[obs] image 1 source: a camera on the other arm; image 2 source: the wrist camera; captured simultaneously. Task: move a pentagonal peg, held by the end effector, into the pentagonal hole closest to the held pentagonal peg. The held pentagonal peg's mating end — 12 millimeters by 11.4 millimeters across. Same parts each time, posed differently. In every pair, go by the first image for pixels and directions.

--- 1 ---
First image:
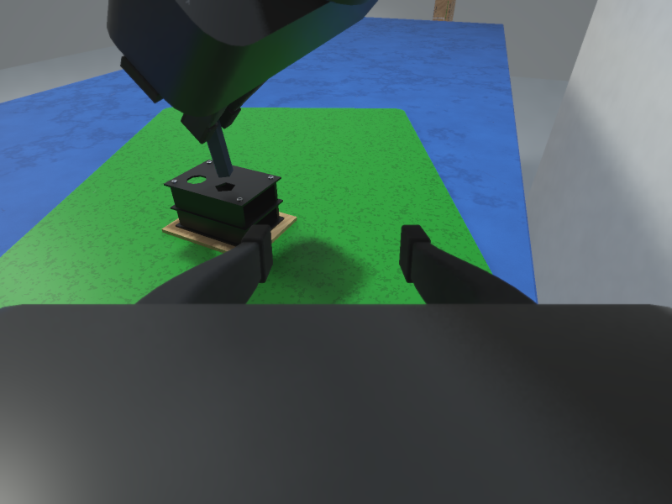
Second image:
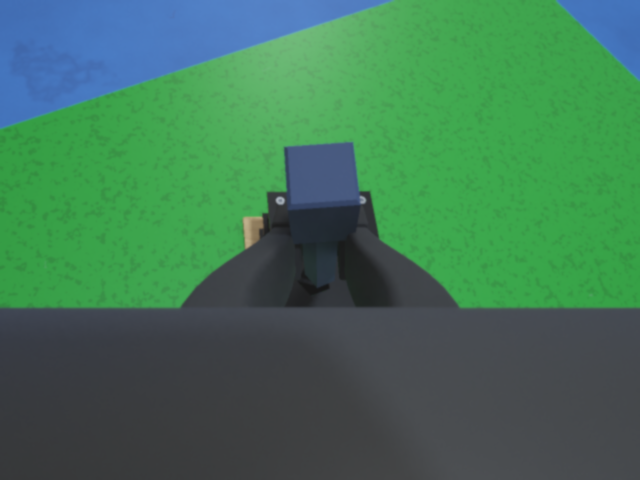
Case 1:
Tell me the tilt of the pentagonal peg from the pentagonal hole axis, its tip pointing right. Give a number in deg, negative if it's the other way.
6

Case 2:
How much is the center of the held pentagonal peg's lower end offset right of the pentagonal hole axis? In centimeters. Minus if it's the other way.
0.14

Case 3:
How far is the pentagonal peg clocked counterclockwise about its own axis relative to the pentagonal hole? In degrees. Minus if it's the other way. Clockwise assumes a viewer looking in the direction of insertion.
-2
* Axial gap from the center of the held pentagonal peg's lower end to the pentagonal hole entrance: 1.16 cm

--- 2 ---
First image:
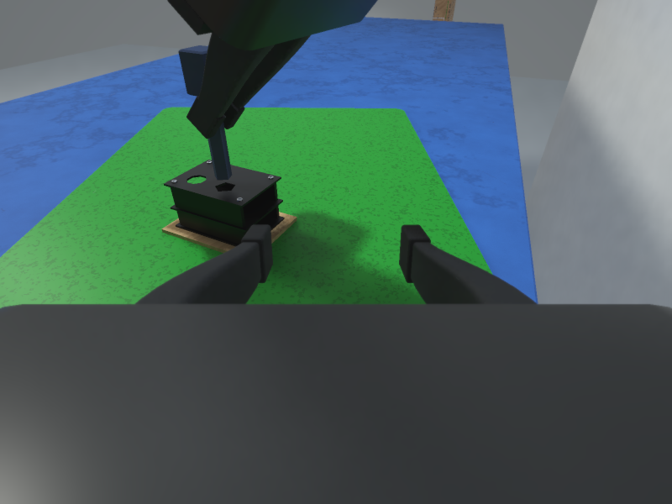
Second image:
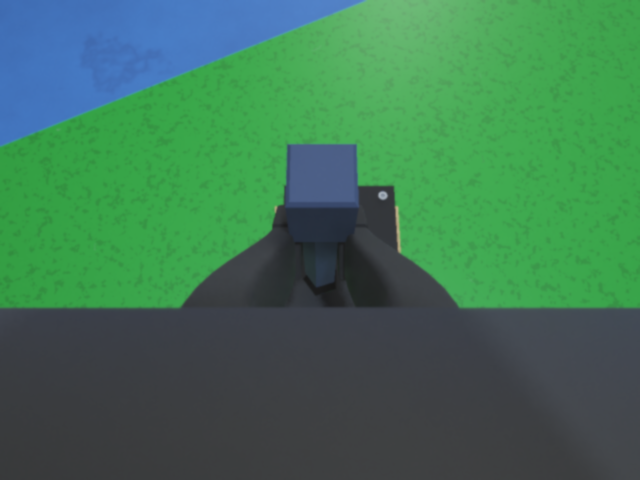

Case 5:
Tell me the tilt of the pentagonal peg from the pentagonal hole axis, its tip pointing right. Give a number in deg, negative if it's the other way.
0

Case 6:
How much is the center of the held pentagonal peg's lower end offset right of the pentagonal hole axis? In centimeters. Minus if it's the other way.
0.00

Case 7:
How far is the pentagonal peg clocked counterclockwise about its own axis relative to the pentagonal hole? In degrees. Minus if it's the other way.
0
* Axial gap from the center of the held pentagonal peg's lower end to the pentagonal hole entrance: 0.81 cm

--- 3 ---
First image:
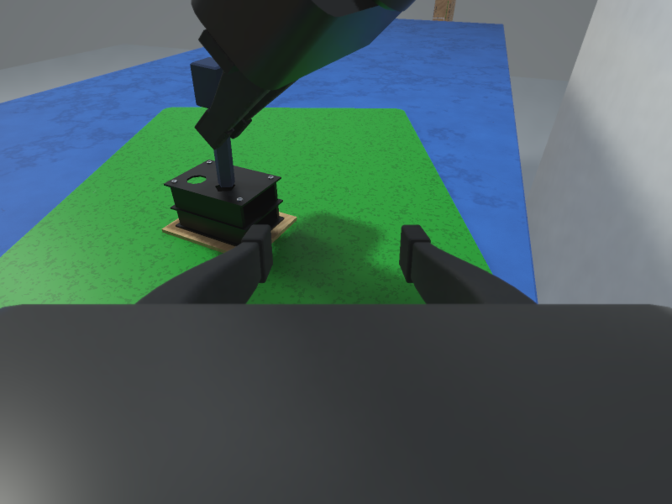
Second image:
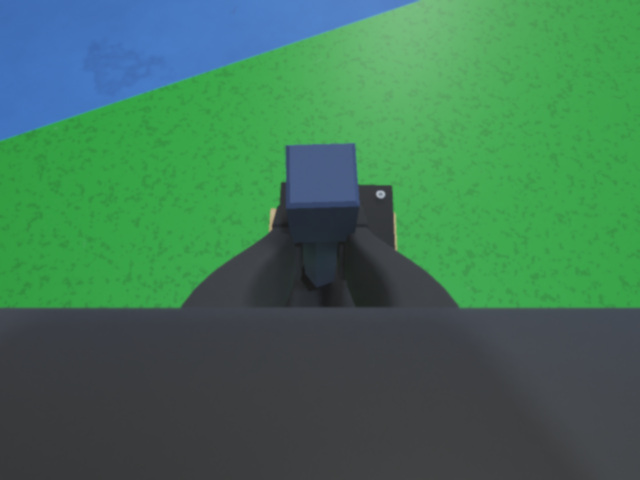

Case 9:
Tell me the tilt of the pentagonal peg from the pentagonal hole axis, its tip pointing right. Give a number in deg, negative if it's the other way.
-3

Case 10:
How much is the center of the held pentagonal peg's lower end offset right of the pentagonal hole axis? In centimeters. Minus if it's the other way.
0.14

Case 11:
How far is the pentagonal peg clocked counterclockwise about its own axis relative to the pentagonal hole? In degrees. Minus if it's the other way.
3
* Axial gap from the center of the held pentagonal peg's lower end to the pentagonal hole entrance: 0.17 cm

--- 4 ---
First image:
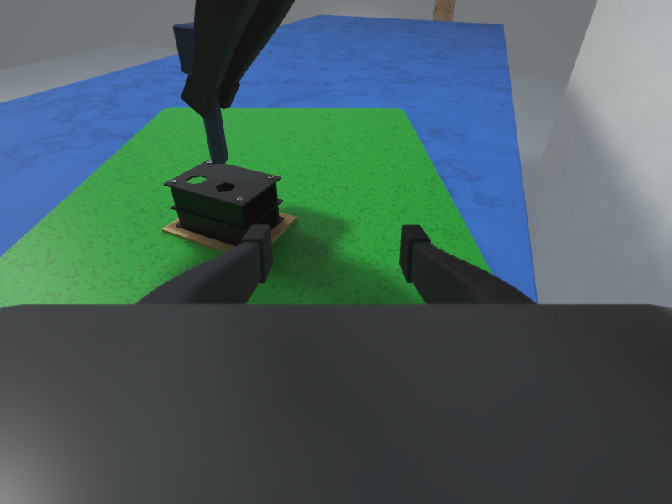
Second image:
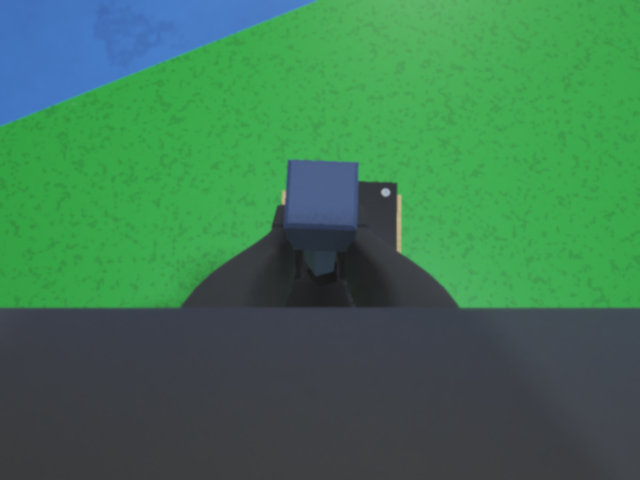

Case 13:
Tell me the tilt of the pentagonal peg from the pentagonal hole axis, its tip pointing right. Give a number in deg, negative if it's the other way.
0

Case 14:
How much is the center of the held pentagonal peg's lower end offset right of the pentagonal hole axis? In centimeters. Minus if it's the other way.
-0.06

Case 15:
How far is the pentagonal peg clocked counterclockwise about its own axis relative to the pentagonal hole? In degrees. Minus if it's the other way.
0
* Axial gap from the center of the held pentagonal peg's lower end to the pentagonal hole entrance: 2.05 cm
